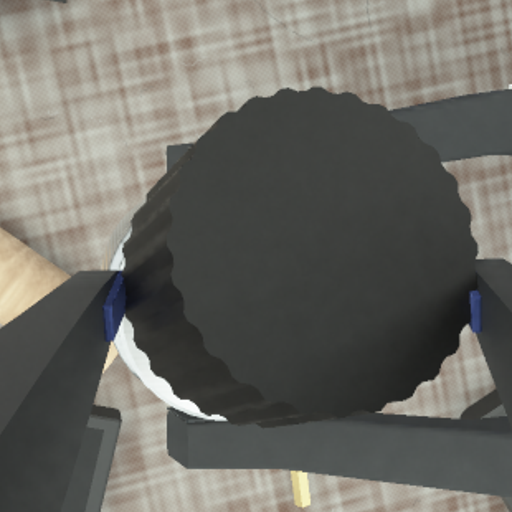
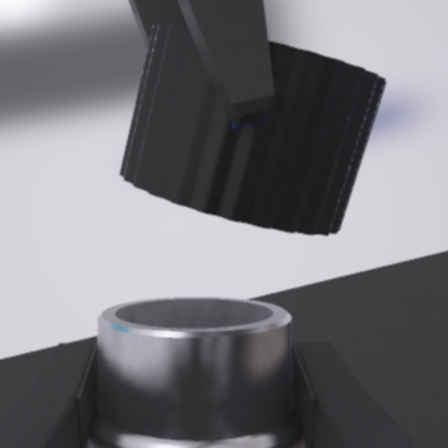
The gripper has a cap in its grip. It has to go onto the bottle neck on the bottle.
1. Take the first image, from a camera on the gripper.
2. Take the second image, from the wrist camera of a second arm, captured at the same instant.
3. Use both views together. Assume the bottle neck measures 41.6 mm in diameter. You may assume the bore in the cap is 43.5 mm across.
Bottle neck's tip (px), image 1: [227, 310]
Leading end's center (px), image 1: [258, 281]
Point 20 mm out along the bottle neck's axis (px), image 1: [242, 324]
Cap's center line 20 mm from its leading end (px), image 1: [302, 258]
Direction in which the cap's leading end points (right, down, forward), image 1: [-0.28, 0.29, 0.91]
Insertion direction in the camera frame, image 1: [-0.10, 0.04, 0.99]
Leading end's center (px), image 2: [228, 198]
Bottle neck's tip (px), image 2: [193, 311]
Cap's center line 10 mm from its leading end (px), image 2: [240, 152]
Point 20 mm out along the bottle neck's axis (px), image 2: [192, 219]
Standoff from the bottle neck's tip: 24.5 mm
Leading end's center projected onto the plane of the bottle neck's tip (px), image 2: [229, 313]
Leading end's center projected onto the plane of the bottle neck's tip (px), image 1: [238, 269]
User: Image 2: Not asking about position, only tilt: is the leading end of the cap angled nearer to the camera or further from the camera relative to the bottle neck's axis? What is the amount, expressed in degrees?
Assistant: 10 deg further
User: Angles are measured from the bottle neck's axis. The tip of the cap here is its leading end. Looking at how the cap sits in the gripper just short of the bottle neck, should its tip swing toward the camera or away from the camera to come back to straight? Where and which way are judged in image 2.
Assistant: Its tip should swing 10° toward the camera.
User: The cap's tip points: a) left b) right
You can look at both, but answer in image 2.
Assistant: a
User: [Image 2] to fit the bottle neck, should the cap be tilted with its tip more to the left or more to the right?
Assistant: right
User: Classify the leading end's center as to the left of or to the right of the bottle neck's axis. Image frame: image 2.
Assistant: Right
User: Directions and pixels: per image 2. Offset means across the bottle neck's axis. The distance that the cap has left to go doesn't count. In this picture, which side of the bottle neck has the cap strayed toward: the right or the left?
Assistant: It has strayed toward the right.
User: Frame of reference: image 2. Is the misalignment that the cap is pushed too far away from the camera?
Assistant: No
